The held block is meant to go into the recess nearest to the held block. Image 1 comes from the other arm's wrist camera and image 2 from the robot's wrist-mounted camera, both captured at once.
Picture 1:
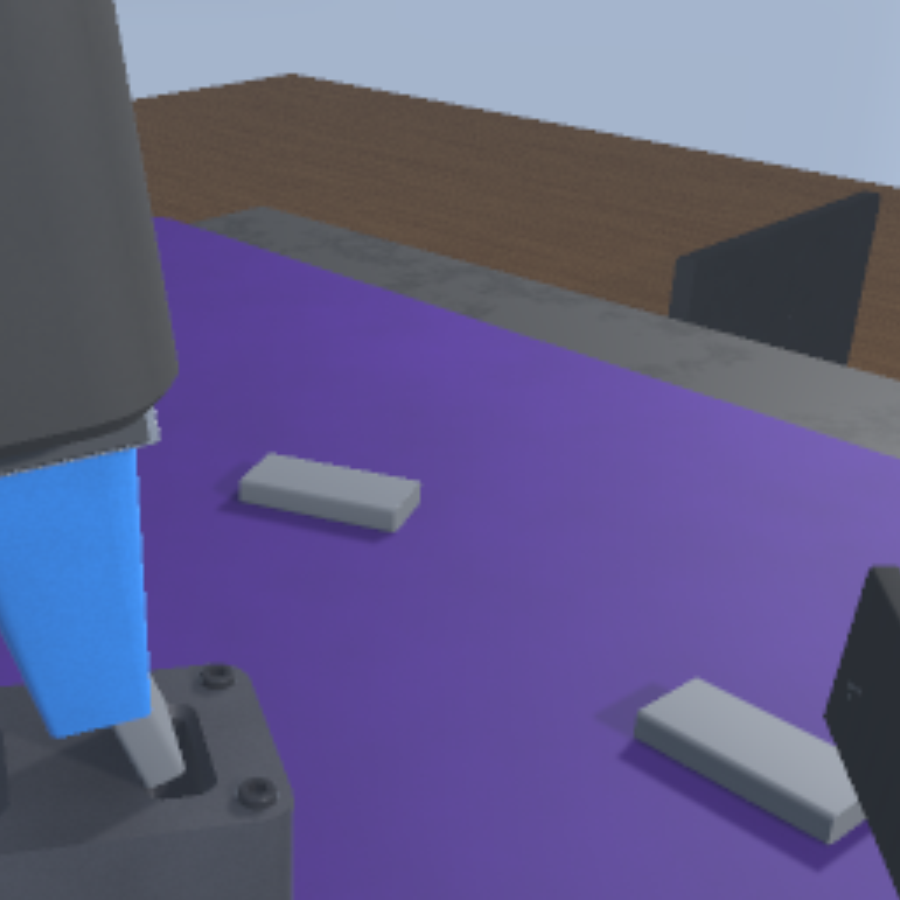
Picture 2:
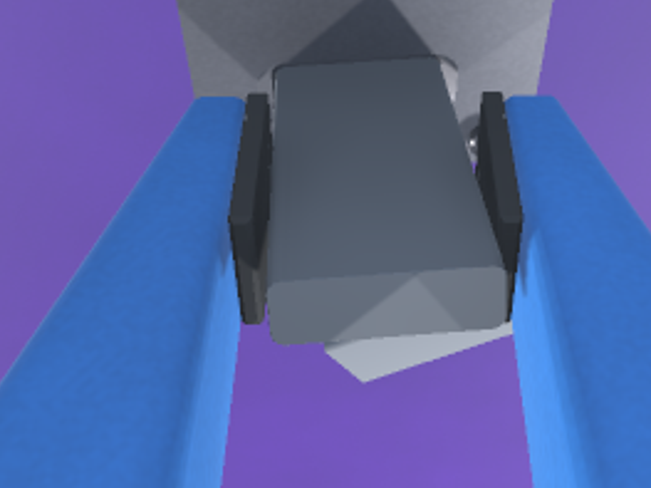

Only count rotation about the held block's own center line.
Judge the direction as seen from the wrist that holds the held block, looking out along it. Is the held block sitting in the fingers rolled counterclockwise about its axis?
Yes
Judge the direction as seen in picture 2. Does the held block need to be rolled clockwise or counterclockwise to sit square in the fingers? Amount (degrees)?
Clockwise, 2 degrees
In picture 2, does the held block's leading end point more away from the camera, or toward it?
Away
